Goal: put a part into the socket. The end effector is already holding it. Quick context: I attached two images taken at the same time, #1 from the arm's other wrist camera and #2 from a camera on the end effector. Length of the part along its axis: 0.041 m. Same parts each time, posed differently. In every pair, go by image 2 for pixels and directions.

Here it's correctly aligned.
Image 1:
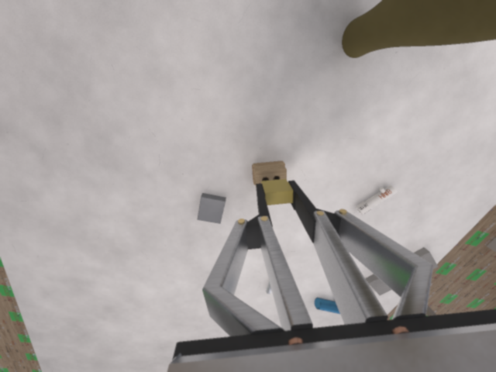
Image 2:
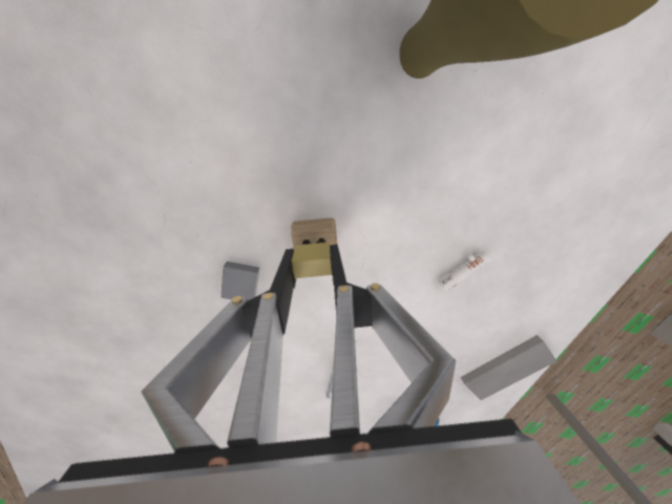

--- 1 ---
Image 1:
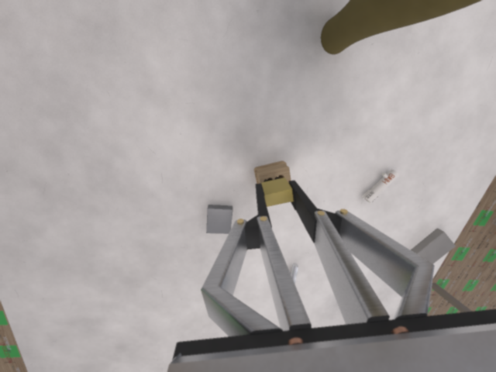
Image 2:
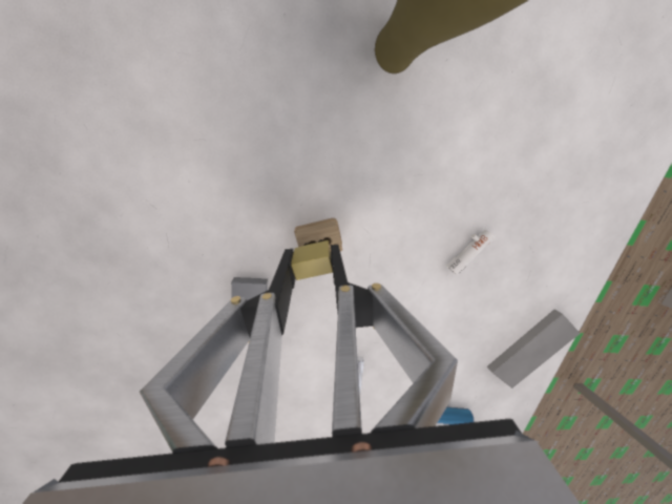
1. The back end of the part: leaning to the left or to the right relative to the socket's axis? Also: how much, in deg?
Left, 5°
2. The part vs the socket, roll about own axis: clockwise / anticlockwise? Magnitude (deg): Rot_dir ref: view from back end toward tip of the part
0°
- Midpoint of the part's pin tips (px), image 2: (313,243)
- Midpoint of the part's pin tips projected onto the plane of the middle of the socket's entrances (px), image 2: (313,243)
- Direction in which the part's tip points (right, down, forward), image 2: [-0.05, -0.43, 0.90]

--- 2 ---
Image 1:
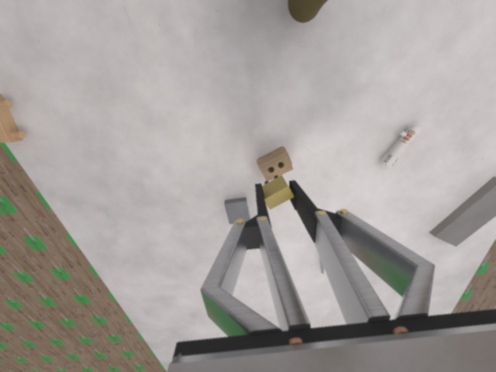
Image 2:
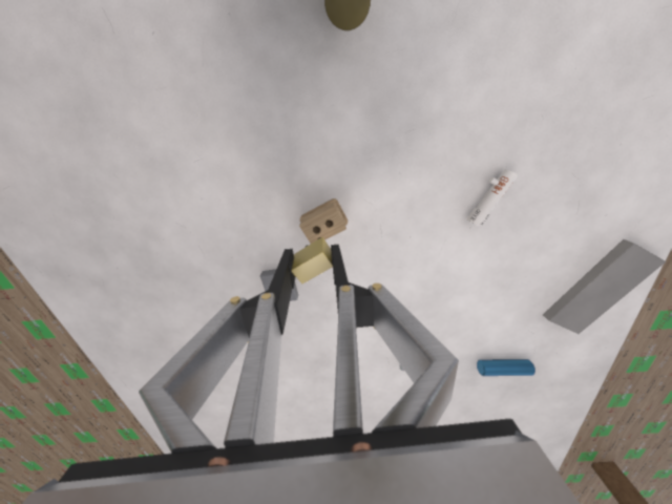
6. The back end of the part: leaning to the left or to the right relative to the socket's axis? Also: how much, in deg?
Right, 3°
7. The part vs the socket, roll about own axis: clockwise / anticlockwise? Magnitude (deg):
Anticlockwise, 3°
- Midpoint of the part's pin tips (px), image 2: (313,243)
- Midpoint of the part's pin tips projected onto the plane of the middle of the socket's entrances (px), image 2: (315,236)
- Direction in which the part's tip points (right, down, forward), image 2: [-0.05, -0.43, 0.90]

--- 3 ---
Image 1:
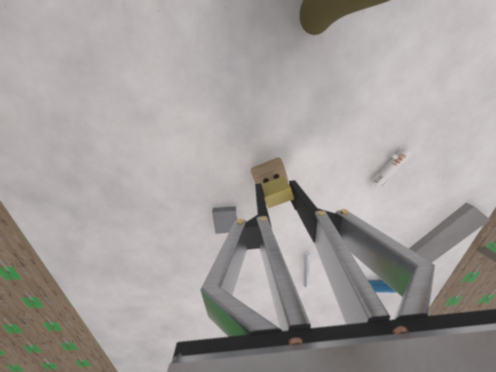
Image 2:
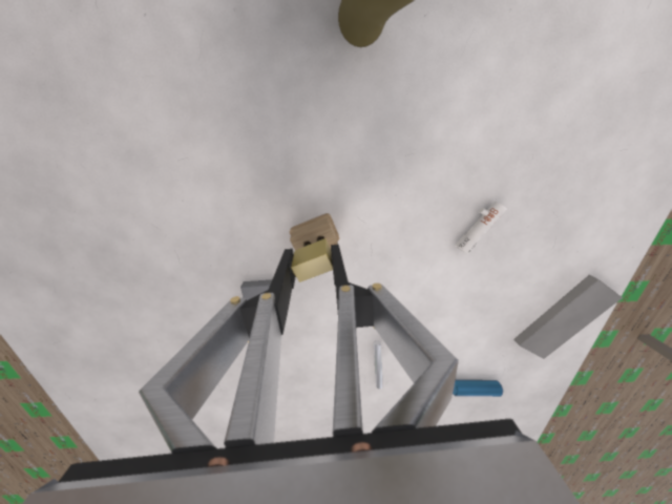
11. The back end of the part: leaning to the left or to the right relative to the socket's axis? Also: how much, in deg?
0°
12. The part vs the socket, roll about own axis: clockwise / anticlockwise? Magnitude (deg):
0°
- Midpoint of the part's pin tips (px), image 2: (314,243)
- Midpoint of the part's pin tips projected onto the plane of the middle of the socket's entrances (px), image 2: (314,243)
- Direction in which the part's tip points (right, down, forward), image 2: [-0.05, -0.43, 0.90]

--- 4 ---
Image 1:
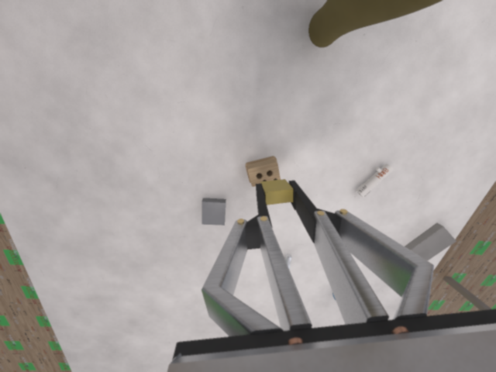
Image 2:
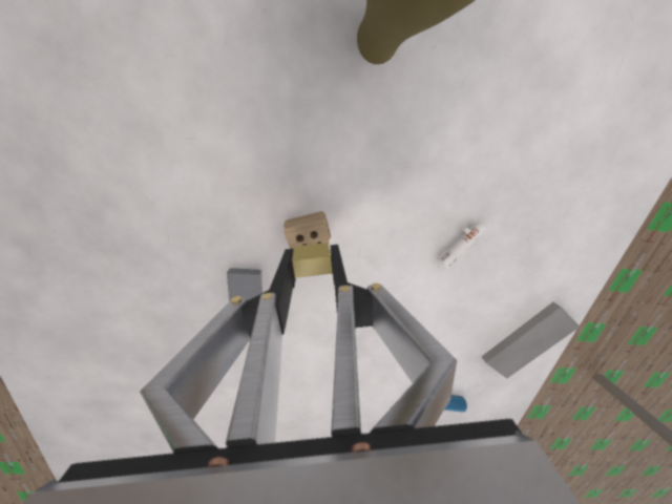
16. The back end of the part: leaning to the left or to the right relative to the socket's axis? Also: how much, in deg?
Right, 2°
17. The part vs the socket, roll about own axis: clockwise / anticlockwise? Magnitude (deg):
Clockwise, 9°
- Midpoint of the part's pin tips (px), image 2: (312,245)
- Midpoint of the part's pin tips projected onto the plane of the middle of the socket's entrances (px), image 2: (312,240)
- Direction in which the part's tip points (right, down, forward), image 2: [-0.10, -0.38, 0.92]

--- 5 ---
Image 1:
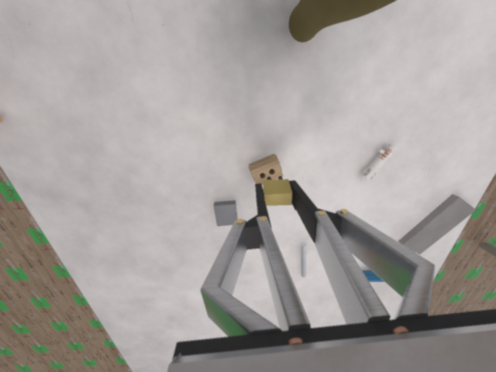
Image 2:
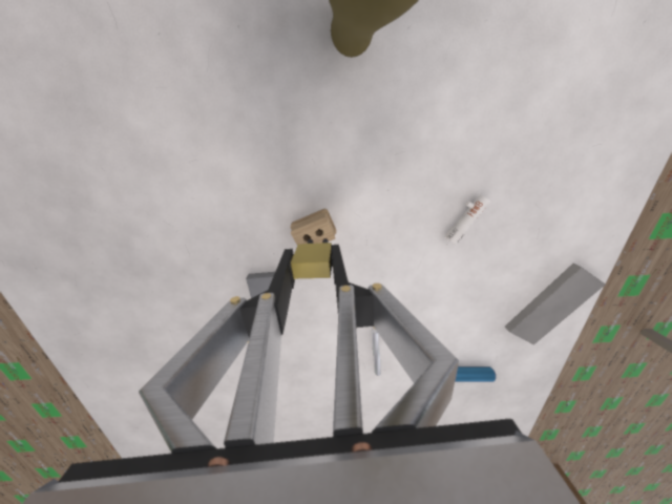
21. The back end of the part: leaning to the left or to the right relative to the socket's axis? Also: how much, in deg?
Left, 5°
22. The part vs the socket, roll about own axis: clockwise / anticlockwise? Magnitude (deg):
Clockwise, 18°
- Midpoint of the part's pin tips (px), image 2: (318,241)
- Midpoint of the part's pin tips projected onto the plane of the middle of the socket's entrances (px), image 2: (318,231)
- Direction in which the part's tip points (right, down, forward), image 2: [0.06, -0.52, 0.85]
